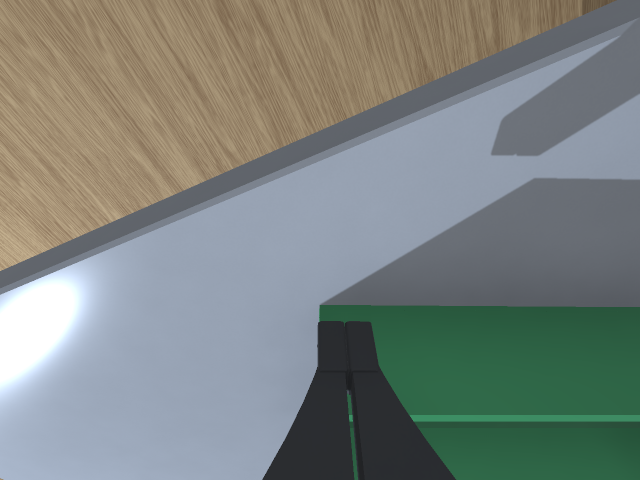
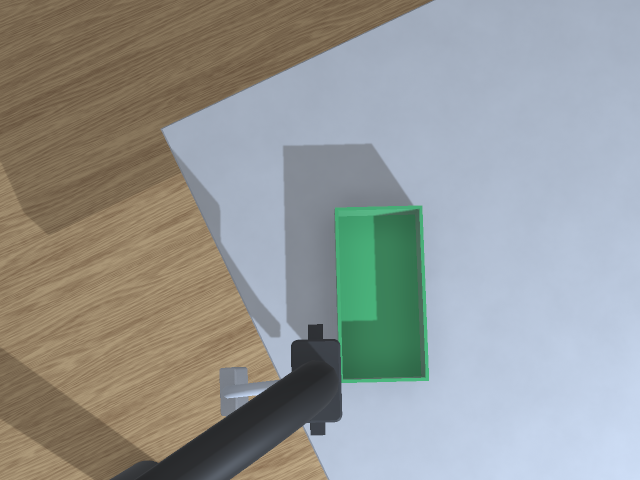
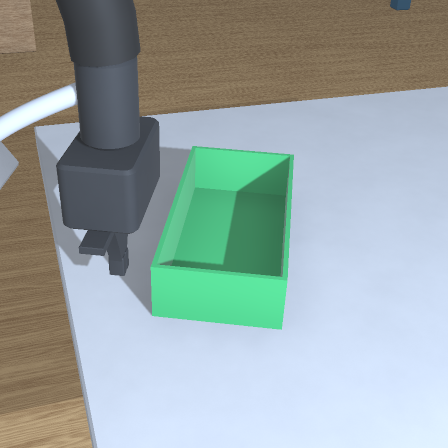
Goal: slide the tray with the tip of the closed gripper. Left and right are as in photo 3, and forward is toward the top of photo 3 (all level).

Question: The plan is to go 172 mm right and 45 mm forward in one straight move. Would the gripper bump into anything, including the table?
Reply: Yes
